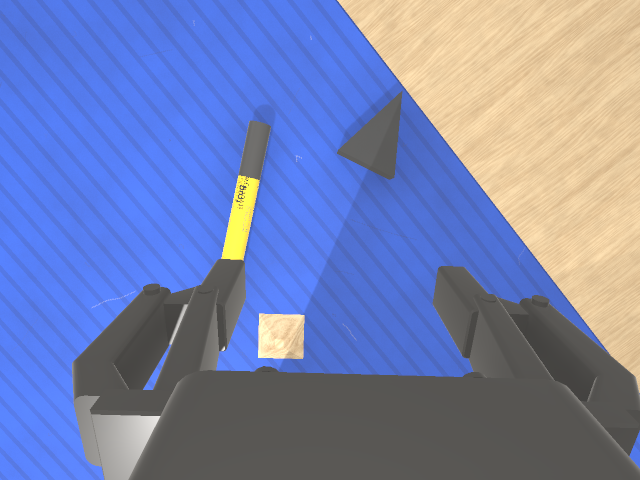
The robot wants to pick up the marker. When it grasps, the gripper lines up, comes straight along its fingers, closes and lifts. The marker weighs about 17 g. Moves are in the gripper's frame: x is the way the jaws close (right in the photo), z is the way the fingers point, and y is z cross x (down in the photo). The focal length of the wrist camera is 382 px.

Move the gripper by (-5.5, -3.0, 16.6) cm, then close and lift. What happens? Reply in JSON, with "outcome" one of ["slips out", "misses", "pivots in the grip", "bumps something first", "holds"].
{"outcome": "holds"}
